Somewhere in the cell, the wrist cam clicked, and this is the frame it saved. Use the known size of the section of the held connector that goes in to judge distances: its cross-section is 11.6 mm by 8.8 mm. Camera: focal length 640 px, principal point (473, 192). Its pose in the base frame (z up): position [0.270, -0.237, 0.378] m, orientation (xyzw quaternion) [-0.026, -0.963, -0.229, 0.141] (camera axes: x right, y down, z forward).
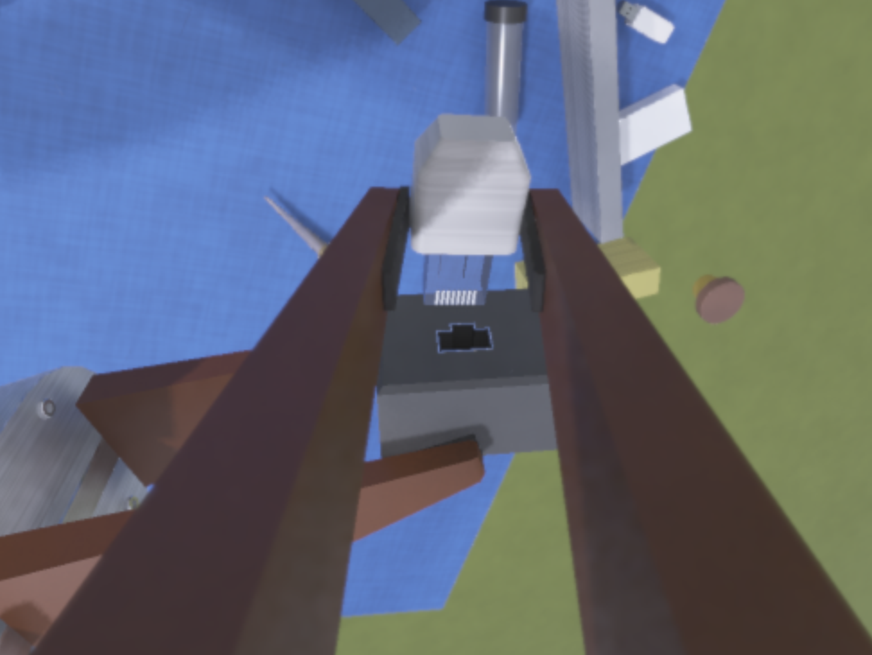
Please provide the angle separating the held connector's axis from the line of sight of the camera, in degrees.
47

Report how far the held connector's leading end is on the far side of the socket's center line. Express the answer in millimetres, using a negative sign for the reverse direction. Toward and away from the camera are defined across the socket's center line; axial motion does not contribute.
-13.9

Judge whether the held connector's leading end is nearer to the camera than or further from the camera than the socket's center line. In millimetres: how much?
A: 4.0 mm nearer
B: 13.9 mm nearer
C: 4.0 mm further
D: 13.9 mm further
B

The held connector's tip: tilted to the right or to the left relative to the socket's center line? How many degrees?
6° left

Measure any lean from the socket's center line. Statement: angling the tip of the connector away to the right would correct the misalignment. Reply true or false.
true

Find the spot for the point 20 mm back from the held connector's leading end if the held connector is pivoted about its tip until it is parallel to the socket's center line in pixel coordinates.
(453, 202)

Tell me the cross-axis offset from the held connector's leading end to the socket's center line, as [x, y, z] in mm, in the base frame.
[-6.2, -0.1, -12.7]

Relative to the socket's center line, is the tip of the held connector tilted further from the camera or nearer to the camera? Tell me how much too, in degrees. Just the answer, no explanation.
7° further

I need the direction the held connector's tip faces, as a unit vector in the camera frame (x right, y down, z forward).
[-0.12, 0.82, 0.56]

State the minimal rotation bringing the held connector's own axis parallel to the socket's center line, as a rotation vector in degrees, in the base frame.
[9, 0, 4]

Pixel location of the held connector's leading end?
(452, 293)

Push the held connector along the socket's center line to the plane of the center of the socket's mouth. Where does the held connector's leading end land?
(452, 383)

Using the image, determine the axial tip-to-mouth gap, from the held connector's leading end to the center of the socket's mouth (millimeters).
23.2

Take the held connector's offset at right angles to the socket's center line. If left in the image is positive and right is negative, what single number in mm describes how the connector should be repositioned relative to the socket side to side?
-2.6 mm

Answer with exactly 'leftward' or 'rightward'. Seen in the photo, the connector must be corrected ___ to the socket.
rightward

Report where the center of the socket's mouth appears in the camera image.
(464, 339)

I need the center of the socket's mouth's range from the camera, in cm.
15.1 cm

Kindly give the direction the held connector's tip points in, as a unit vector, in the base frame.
[0.06, 0.99, -0.16]

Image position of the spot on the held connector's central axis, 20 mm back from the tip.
(464, 210)

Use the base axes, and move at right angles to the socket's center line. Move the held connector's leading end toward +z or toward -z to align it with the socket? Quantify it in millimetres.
12.7 mm -z
